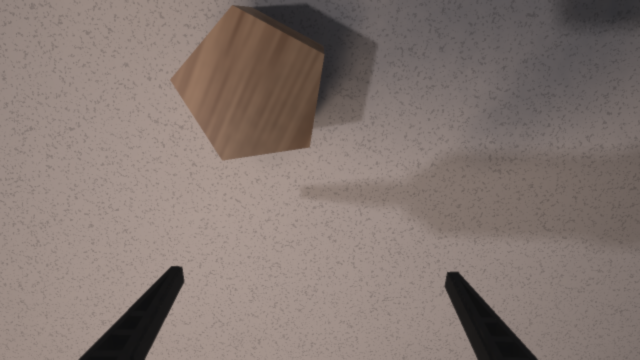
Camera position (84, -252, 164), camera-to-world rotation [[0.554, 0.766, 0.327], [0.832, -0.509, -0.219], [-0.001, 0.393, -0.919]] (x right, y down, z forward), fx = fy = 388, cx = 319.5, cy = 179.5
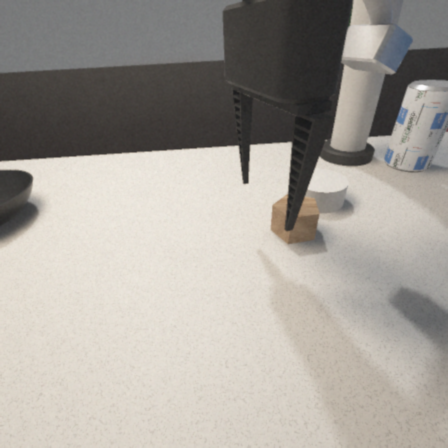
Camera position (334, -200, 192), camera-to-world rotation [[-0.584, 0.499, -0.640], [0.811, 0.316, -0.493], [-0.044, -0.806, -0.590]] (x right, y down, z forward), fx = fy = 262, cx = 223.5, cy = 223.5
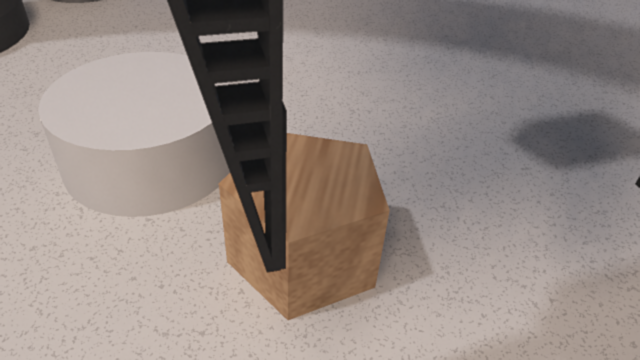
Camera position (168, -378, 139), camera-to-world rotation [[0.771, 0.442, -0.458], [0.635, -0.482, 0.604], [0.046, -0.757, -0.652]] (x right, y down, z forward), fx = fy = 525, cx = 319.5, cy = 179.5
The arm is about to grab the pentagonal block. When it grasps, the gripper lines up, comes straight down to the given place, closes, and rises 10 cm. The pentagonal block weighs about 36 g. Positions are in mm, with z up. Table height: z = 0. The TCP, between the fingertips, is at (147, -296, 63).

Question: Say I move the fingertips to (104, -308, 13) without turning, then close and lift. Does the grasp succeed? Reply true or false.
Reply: false

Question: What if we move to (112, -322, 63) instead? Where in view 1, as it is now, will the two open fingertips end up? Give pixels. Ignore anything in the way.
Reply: (40, 234) and (315, 239)

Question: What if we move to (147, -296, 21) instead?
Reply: (216, 211) and (415, 215)

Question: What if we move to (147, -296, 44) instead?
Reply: (200, 241) and (430, 246)

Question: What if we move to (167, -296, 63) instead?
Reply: (222, 314) and (471, 318)

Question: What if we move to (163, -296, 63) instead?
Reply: (216, 307) and (467, 312)

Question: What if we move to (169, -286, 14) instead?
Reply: (270, 229) and (455, 232)

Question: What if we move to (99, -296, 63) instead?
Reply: (67, 154) and (368, 161)

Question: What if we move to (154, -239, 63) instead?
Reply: (349, 201) and (633, 207)
